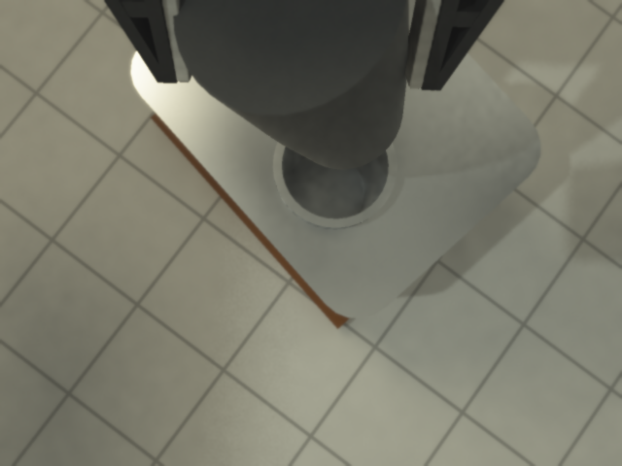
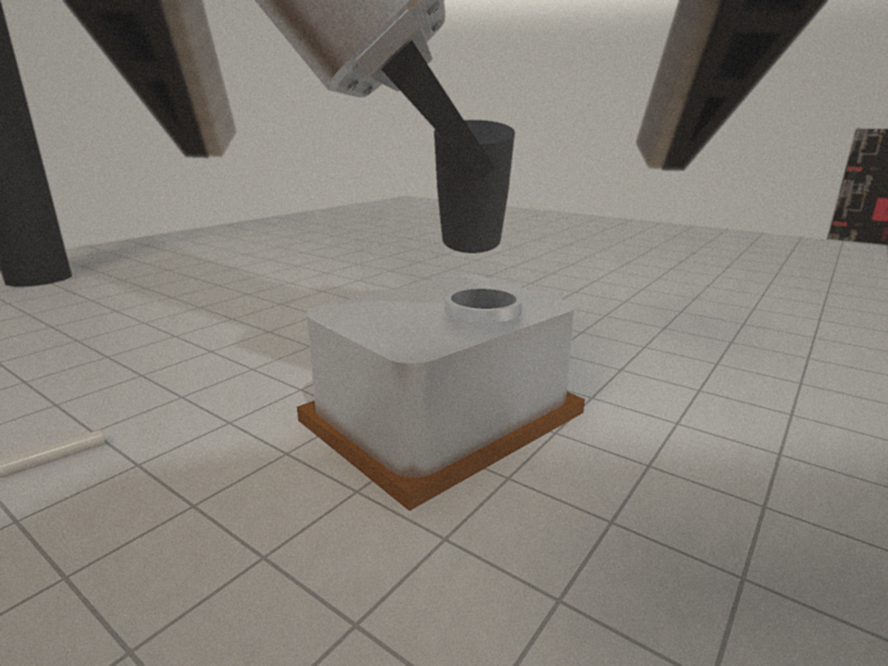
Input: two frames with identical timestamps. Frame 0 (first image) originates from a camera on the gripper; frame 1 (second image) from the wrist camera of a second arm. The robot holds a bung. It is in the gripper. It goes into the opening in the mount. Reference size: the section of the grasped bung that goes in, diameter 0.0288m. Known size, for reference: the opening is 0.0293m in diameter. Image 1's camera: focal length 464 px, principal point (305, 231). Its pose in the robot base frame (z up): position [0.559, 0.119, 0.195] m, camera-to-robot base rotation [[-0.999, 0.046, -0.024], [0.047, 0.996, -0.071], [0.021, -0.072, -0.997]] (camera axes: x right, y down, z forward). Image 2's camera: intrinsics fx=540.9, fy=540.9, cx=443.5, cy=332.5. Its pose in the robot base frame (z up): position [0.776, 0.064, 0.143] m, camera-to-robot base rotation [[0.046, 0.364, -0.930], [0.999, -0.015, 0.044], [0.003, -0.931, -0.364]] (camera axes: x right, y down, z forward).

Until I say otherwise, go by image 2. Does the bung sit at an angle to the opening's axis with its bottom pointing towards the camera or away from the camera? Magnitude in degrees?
16 deg away

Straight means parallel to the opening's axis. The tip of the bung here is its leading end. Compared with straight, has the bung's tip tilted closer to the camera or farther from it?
Farther from the camera.

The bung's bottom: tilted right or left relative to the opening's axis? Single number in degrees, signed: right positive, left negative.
0
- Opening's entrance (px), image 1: (335, 165)
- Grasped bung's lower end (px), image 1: (344, 112)
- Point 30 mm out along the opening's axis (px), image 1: (347, 134)
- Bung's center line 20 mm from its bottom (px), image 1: (325, 75)
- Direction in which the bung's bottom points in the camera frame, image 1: [0.25, 0.08, 0.96]
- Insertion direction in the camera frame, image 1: [-0.02, 0.07, 1.00]
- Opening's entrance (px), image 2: (483, 298)
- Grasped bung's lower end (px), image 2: (471, 239)
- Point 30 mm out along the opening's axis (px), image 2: (485, 230)
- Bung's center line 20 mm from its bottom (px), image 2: (472, 194)
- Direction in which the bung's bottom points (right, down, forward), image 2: [0.01, 0.80, 0.60]
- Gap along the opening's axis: 26 mm
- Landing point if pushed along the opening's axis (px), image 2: (470, 298)
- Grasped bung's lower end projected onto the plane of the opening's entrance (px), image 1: (334, 144)

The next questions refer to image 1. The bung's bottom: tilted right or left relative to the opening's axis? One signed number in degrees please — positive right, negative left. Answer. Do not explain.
16

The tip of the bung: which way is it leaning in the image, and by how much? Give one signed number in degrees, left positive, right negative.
-16°
